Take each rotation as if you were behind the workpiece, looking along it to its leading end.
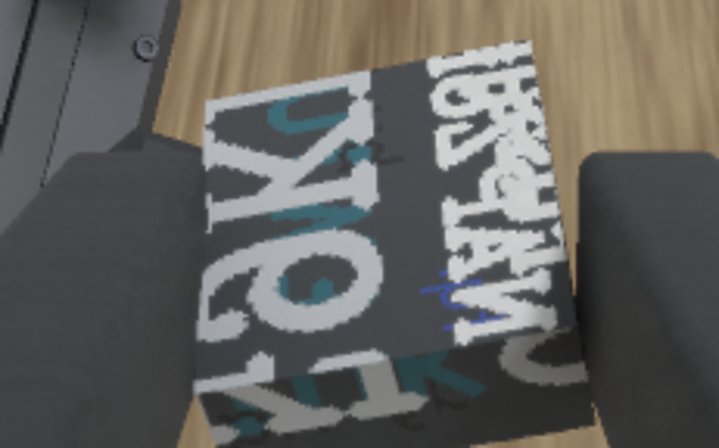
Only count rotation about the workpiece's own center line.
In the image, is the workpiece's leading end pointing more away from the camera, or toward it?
away
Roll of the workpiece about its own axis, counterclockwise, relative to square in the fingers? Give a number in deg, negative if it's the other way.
11
